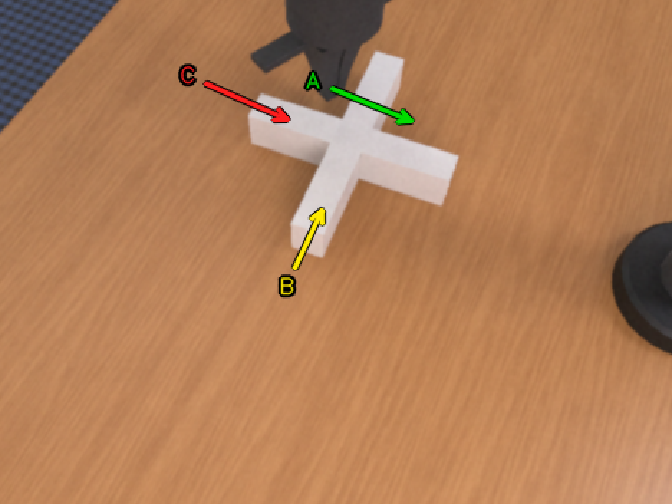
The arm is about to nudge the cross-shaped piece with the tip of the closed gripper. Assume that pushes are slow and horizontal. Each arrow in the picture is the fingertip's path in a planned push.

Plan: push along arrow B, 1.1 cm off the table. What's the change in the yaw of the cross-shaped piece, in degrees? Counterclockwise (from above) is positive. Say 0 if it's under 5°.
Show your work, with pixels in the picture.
The push goes from [295, 267] to [322, 210].
In the picture, it goes mostly up.
The center of mass is at [350, 149].
The push's line passes through the center of mass.
Pushing up, through the center of mass, slides it with almost no turn.
Answer: 0
